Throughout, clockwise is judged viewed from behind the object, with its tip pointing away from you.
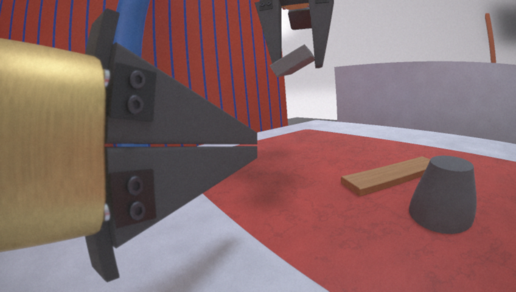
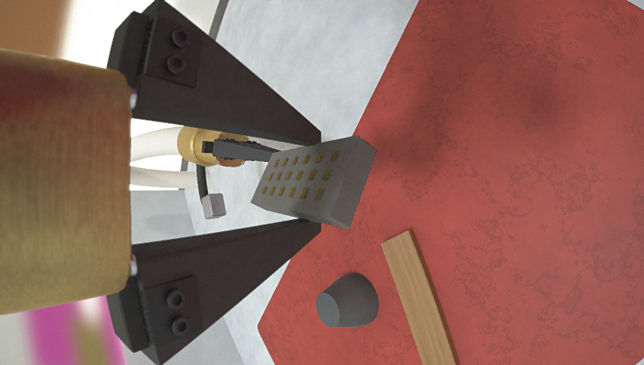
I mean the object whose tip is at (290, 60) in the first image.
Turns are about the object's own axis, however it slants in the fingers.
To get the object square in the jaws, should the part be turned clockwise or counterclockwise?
Counterclockwise

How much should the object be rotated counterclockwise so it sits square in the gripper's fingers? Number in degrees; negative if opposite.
26
